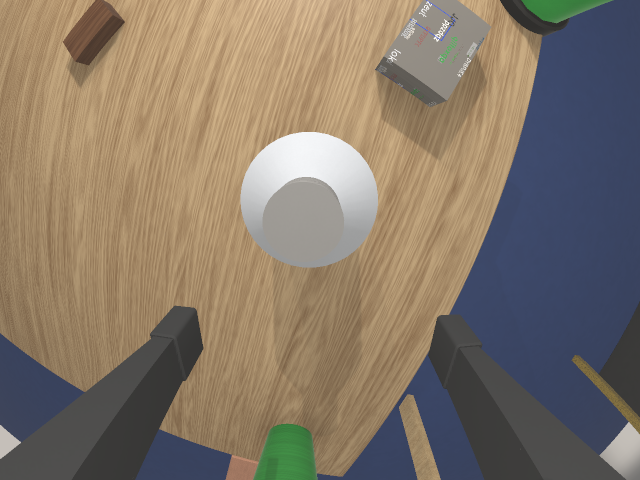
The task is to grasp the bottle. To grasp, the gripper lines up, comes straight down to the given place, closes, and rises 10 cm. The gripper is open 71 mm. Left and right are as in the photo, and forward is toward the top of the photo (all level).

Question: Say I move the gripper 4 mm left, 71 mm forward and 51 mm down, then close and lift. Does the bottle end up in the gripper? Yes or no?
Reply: No

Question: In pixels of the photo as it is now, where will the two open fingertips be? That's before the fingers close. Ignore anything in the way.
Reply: (224, 108) and (395, 112)
